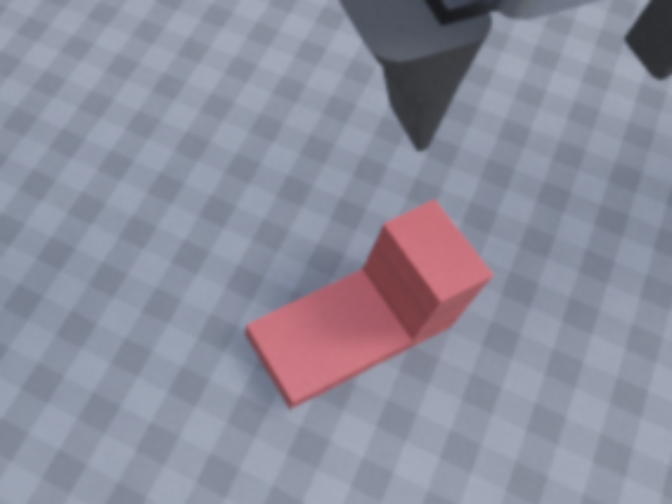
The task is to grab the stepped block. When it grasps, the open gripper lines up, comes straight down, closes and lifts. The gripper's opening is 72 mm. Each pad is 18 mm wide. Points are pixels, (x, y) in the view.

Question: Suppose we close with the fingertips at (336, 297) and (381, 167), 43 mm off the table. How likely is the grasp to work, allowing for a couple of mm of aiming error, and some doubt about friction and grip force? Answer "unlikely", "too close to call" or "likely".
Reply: unlikely
